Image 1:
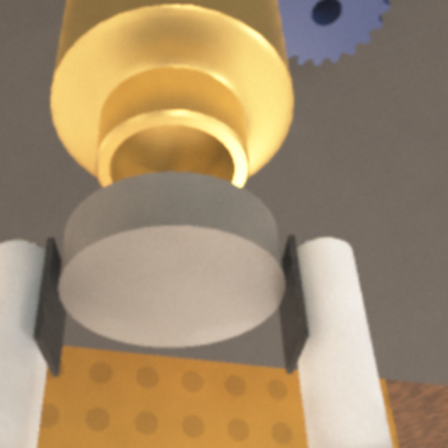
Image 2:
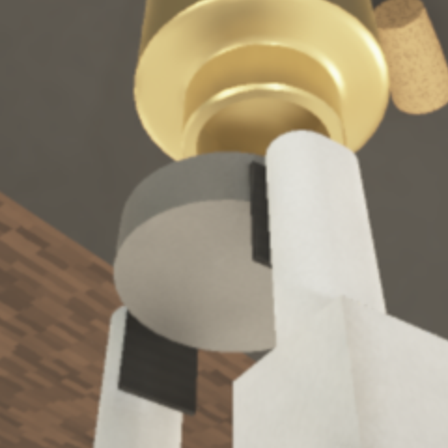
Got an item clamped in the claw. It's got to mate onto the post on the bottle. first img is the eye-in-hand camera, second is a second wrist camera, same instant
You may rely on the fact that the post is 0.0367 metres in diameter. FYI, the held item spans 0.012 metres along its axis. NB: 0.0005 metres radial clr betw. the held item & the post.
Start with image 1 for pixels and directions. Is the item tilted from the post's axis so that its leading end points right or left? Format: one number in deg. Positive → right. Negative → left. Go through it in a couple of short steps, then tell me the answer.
Leading end at (171, 246)
10 mm back along its center line: (172, 288)
If it were straight, that would be at (171, 289)
The difference has a component of 0.8 px right
At about 5.27 px/mm, that's 0.8 / 5.27 = 0.2 mm
Its back end leans asin(0.2 / 10) = 1° that way, so its leading end points left
Answer: -1
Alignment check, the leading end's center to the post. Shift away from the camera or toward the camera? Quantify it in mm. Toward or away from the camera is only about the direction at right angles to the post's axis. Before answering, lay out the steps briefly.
Image 1: leading end at (171, 246), post at (172, 173)
Image 2: leading end at (230, 232), post at (263, 149)
Let g be the gap along the axis, d the offset away from image 1's camera, and s the offset to the right in image 1
s ≈ -0.2 mm
In image 1 it looks 14.2 mm out along the axis: 0.73 g + 0.68 d = 14.2
In image 2 it looks -7.1 mm across the axis (right is positive): 0.8 d + 0.61 s = -7.1
Solving: g = 27.6 mm, d = -8.7 mm
Answer: 8.7 mm away
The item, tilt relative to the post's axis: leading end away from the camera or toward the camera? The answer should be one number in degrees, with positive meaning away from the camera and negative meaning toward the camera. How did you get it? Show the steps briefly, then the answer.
If it were straight, the item would be seen about 54° from end-on
It's seen about 53° from end-on
Its back end leans 54 - 53 = 1° toward the camera, so its leading end points away from the camera
Answer: 1
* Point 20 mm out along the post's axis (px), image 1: (172, 241)
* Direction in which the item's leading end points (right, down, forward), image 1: [-0.02, -0.84, 0.54]
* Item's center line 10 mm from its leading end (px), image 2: (229, 274)
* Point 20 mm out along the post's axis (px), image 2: (266, 218)
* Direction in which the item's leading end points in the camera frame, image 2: [0.07, -0.58, 0.81]
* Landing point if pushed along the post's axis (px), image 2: (229, 134)
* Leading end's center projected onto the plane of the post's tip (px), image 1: (171, 146)
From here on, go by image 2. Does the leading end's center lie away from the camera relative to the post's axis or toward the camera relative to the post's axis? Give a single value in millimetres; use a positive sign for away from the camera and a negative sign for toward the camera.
-4.9
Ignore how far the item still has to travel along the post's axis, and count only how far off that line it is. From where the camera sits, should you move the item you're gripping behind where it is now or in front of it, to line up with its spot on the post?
Behind
